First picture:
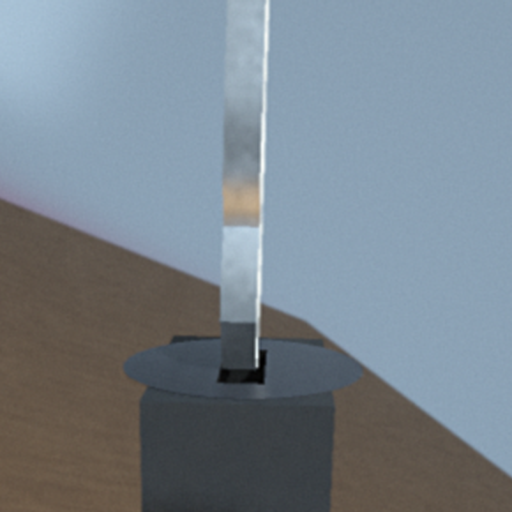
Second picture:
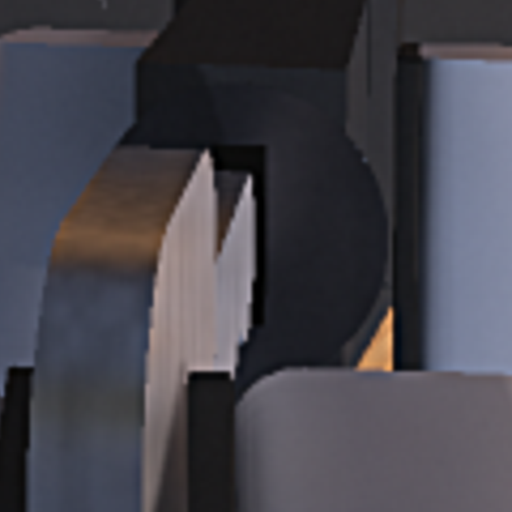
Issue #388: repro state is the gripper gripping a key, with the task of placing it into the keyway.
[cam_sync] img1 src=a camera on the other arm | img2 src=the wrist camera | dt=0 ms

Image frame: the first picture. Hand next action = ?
It's lined up and straight, so slide it straight in.
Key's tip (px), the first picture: [239, 364]
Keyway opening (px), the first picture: [243, 366]
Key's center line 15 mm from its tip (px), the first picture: [246, 70]
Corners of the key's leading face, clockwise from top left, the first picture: [224, 358], [257, 359], [256, 369], [221, 368]
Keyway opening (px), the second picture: [237, 234]
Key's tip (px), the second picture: [233, 239]
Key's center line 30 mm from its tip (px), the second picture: [148, 475]
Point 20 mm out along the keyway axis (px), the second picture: [184, 369]
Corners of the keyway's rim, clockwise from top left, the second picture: [210, 143], [267, 145], [265, 325], [208, 322]
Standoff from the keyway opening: 0.2 mm
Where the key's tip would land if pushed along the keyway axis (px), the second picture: [233, 238]
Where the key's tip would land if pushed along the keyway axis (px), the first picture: [239, 366]
